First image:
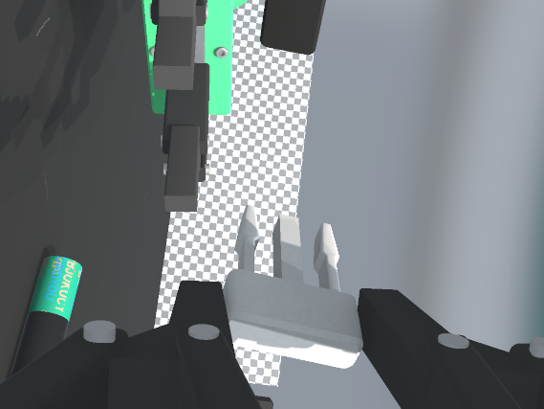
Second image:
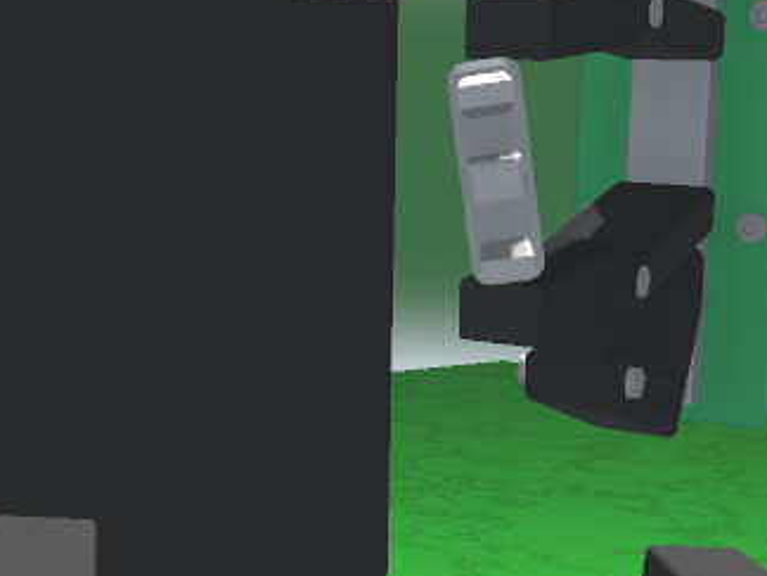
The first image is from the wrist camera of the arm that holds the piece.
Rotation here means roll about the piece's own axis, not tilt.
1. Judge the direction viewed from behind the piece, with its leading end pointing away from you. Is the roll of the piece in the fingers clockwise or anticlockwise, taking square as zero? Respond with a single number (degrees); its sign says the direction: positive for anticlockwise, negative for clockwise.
-9
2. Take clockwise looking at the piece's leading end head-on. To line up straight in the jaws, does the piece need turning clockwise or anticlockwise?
clockwise
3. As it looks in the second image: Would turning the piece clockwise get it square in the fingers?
yes
